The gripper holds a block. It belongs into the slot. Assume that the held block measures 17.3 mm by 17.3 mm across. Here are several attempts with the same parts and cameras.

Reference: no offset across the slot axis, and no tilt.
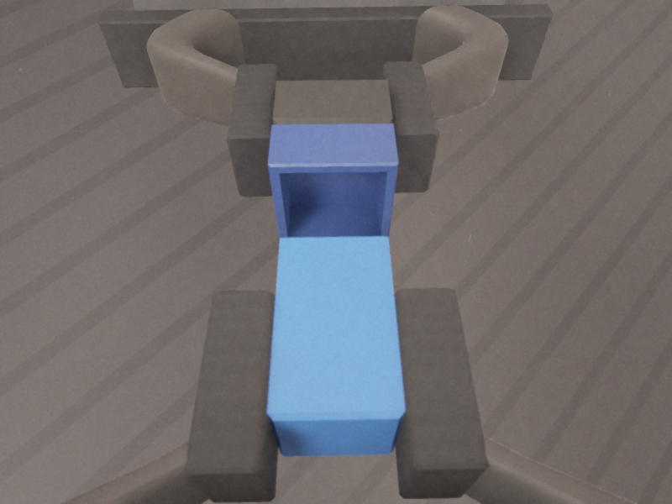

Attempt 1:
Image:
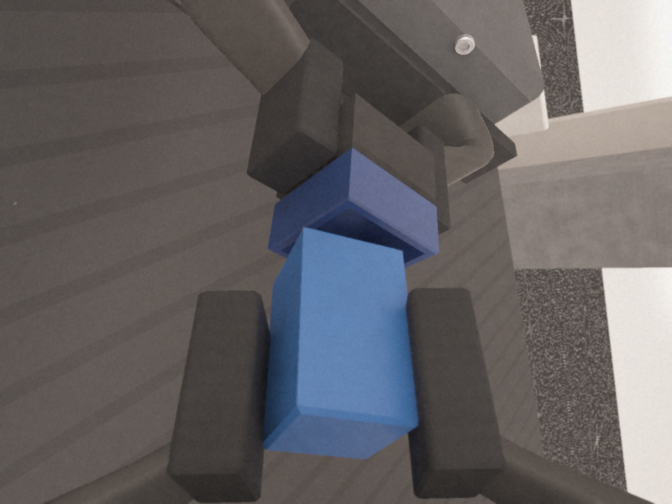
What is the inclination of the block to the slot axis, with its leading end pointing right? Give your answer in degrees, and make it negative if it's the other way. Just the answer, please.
-4
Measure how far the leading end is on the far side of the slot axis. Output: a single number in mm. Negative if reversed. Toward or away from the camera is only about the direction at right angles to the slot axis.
-3.4
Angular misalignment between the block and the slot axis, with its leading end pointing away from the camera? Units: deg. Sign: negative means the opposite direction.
+5
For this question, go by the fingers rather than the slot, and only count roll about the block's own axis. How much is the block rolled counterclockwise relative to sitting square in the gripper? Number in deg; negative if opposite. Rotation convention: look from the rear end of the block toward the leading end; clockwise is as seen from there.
-22
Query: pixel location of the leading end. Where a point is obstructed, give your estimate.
(334, 265)

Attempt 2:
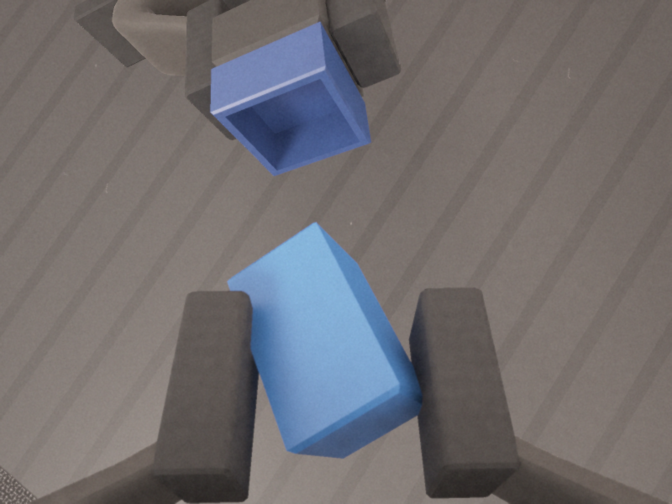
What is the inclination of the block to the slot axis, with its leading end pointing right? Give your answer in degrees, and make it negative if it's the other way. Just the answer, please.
-17
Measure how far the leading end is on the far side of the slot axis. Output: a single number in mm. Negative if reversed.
+3.8
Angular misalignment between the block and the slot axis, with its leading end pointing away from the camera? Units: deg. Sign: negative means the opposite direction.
+10
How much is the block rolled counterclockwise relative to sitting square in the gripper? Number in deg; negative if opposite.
+26
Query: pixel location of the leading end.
(295, 268)

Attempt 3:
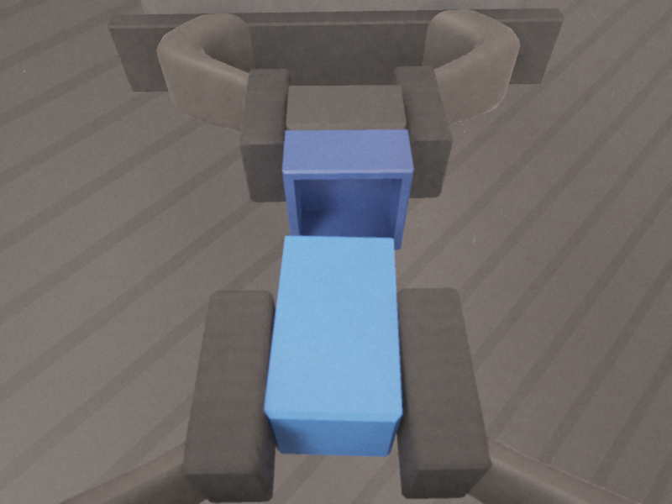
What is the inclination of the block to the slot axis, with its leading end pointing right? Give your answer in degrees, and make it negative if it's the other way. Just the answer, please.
+3
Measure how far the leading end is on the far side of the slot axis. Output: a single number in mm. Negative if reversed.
-0.5
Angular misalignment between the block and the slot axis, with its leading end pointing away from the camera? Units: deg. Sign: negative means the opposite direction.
0
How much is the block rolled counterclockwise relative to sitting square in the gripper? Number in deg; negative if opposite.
0
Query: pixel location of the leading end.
(339, 265)
